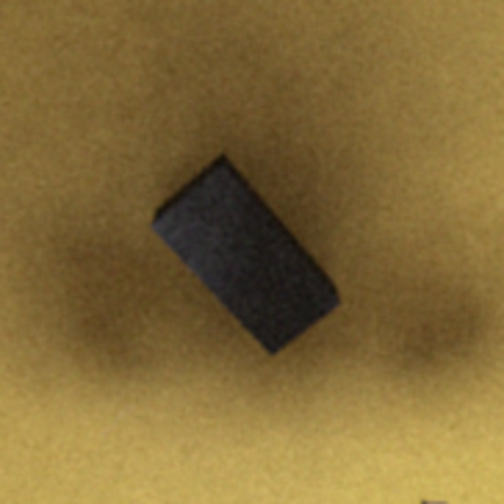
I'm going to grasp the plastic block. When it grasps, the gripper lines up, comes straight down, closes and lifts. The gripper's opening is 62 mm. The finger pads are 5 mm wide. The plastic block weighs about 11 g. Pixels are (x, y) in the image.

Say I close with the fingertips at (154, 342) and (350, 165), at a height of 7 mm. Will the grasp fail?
No
